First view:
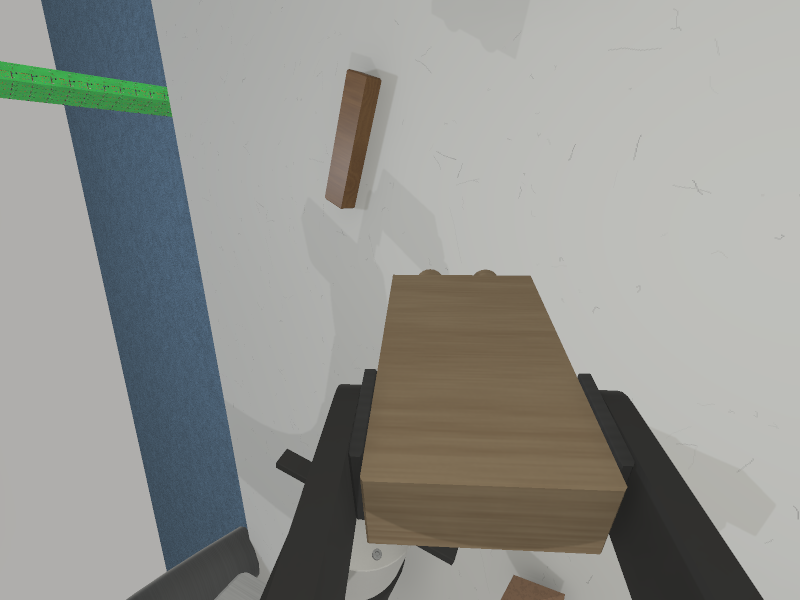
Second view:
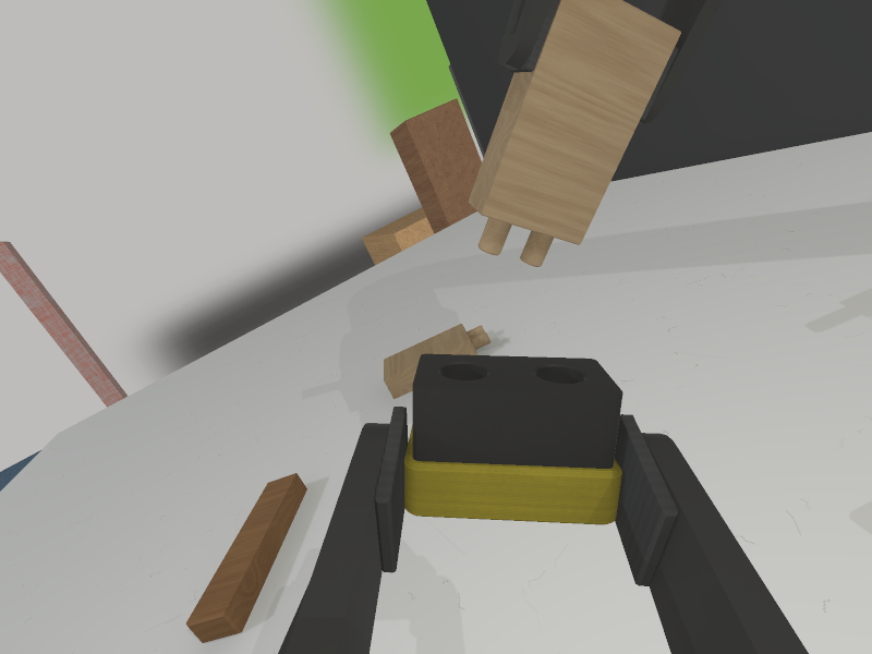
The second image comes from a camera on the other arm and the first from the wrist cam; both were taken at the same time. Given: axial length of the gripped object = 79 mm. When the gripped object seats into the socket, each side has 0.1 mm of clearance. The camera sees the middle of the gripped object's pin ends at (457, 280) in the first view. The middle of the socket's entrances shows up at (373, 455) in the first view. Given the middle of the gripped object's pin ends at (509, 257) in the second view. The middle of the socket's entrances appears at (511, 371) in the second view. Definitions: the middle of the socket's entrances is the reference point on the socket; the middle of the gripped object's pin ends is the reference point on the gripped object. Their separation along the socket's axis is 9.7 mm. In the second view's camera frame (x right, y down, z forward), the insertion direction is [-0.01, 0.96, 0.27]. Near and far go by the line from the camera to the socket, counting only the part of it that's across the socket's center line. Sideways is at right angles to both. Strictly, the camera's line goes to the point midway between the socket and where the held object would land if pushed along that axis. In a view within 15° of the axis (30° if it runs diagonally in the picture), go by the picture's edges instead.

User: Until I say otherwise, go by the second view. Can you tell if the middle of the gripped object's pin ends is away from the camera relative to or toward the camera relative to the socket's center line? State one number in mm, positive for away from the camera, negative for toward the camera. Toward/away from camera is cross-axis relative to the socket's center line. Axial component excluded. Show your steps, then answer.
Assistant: The second view: leading end at (509, 257), socket at (511, 371)
The first view: leading end at (457, 280), socket at (373, 455)
Let g be the gap along the axis, d the offset away from the second view's camera, and s the offset to the right in the second view
s ≈ -2.0 mm
In the second view it looks 40.9 mm out along the axis: 0.93 g + 0.36 d = 40.9
In the first view it looks -57.3 mm out along the axis: 0.69 g - 0.72 d - 0.04 s = -57.3
Solving: g = 9.6 mm, d = 88.9 mm
So: 88.9
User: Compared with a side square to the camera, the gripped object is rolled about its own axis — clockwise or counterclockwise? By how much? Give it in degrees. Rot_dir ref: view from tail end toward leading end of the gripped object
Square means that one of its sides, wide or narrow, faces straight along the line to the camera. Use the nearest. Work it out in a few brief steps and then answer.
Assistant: Across its leading end, its midline runs from (478, 248) to (539, 265)
Square to the camera, that would run from (477, 244) to (542, 270)
So it's rolled about 26° counterclockwise
So: Counterclockwise, 26°
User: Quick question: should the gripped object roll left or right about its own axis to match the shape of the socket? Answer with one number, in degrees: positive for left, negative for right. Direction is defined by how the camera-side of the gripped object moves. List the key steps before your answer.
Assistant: Across its leading end, its midline runs from (478, 248) to (539, 265)
Matched to the socket, that would run from (476, 245) to (542, 268)
So it's rolled about 17° right
So: 17
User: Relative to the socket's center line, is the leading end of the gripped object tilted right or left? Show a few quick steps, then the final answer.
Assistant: Leading end at (509, 257)
50 mm back along its center line: (570, 111)
If it were straight, that would be at (517, 104)
The difference has a component of 52.2 px right
At about 3.17 px/mm, that's 52.2 / 3.17 = 16.5 mm
Its tail end leans asin(16.5 / 50) = 19° that way, so its leading end points left
So: Left
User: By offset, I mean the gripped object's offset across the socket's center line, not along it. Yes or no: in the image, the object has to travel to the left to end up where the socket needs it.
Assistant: No
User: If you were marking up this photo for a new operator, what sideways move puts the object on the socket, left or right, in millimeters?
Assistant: Right, 2.0 mm
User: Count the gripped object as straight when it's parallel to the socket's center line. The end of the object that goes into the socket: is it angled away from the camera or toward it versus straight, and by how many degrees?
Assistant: Away from the camera, 6°
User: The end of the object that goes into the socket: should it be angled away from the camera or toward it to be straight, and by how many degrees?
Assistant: Toward the camera, 6°
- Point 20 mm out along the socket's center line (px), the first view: (352, 488)
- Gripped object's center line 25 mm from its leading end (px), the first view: (462, 324)
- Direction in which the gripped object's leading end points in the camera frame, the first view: [0.06, -0.51, 0.86]
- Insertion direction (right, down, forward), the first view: [0.33, -0.29, 0.90]
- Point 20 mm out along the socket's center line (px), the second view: (518, 259)
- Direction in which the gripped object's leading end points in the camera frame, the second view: [-0.32, 0.86, 0.40]
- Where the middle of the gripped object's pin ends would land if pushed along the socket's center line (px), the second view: (508, 283)
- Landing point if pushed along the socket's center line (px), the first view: (462, 273)
